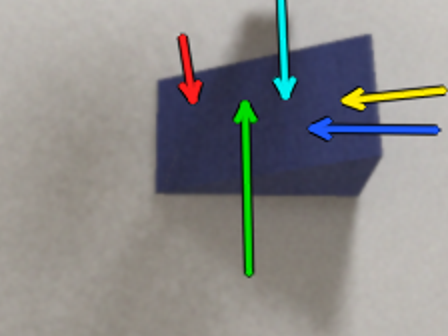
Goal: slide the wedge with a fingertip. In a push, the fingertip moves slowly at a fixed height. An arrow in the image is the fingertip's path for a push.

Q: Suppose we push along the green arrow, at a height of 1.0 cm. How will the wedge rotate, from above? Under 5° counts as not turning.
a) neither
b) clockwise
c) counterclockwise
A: b
